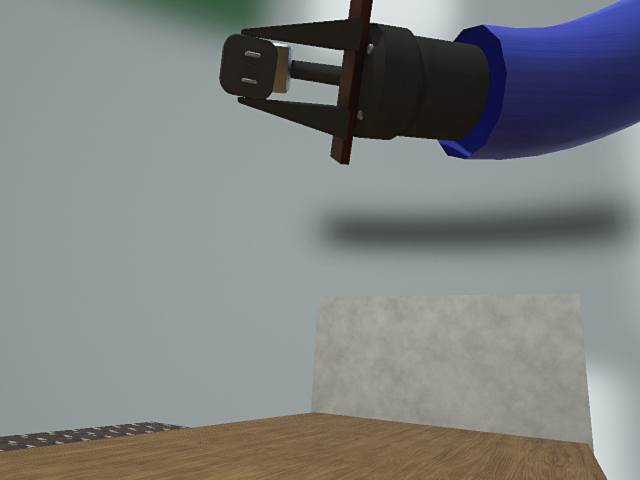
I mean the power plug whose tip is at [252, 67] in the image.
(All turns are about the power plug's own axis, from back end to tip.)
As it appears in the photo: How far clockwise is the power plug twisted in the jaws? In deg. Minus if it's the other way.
4

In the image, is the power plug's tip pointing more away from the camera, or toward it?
Toward
